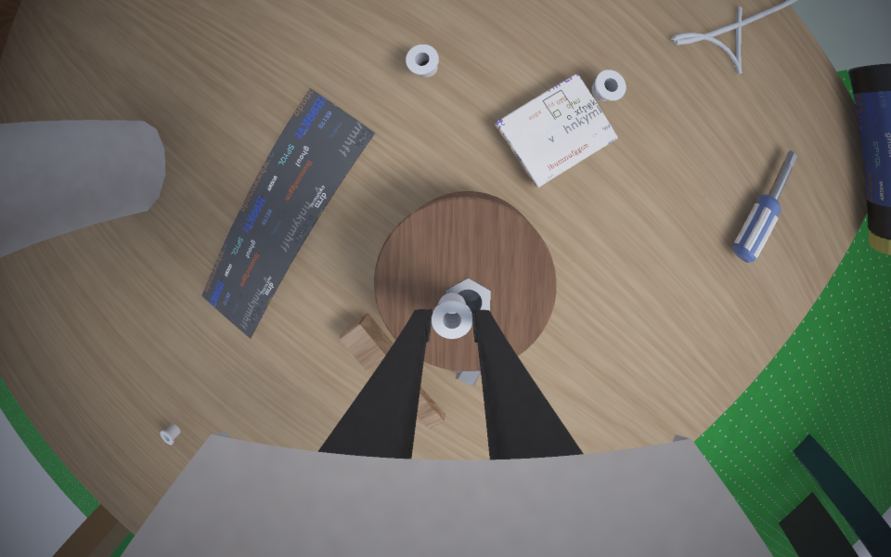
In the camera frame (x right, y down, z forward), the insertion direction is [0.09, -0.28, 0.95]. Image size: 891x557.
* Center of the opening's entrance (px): (468, 302)
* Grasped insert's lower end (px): (452, 306)
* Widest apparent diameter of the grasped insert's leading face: 28 px
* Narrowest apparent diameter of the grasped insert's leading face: 26 px
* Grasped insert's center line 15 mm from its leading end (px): (452, 318)
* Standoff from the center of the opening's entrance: 4.7 mm
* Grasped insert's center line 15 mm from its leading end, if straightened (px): (449, 318)

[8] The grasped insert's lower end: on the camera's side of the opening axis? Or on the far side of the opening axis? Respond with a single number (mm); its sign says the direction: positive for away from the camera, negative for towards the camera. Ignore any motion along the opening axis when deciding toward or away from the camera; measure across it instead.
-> 1.1
